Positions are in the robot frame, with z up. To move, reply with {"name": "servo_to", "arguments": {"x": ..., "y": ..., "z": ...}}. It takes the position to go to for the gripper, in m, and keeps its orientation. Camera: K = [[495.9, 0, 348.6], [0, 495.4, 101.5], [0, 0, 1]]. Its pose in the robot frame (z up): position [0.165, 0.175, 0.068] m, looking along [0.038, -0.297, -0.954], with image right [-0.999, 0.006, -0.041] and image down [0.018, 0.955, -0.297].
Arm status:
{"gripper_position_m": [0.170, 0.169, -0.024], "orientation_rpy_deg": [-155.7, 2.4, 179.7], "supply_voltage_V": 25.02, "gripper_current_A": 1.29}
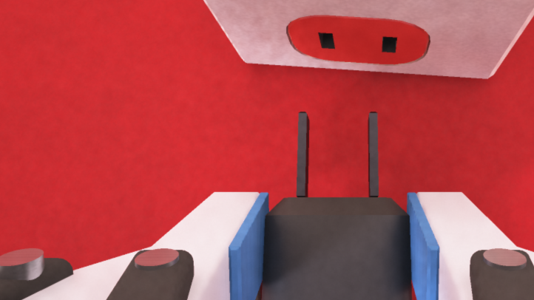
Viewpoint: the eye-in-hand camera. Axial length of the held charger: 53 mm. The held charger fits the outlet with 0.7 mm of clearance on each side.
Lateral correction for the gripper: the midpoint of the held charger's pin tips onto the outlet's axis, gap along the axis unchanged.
{"name": "servo_to", "arguments": {"x": 0.168, "y": 0.169, "z": -0.028}}
